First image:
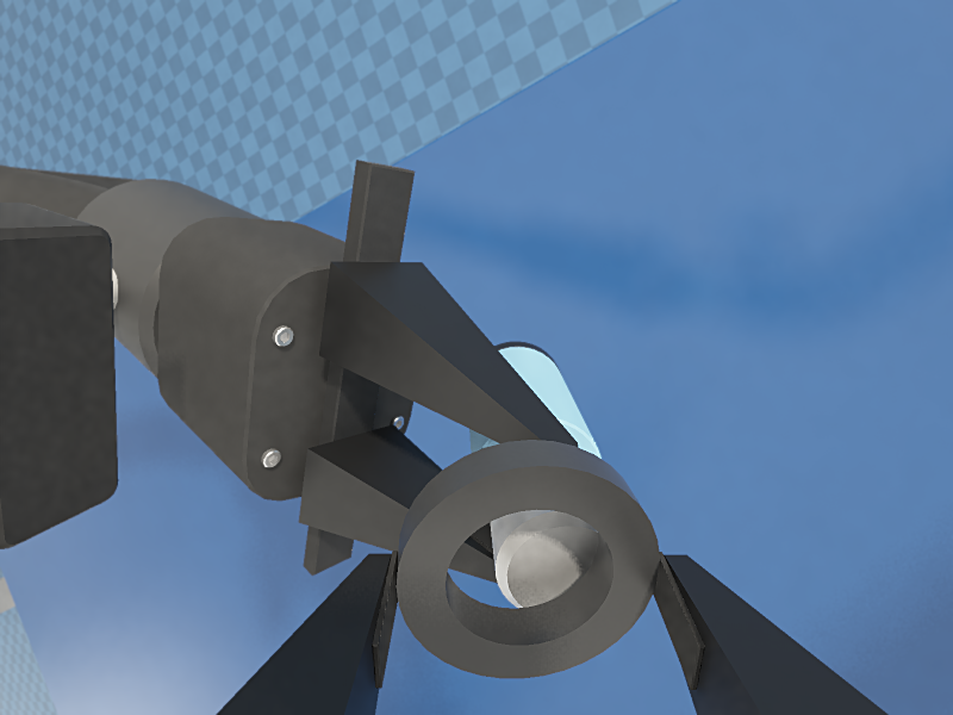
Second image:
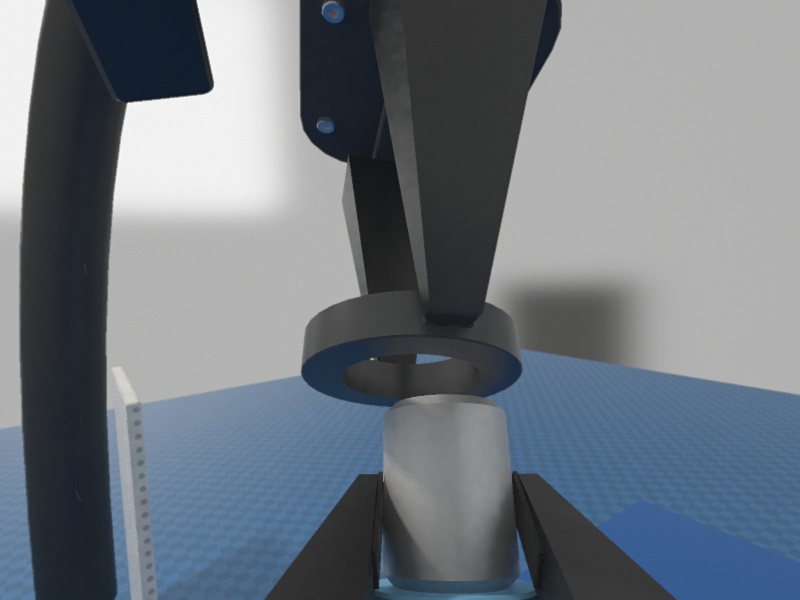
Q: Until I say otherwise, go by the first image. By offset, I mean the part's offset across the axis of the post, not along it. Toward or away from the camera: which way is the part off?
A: Toward the camera
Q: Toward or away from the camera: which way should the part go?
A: Away from the camera
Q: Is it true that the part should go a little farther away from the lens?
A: Yes
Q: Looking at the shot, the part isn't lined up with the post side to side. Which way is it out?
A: Left
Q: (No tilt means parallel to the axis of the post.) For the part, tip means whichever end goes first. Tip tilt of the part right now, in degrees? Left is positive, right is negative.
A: +3°
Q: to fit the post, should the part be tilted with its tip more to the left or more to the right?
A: right
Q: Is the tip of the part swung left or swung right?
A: It's swung left.
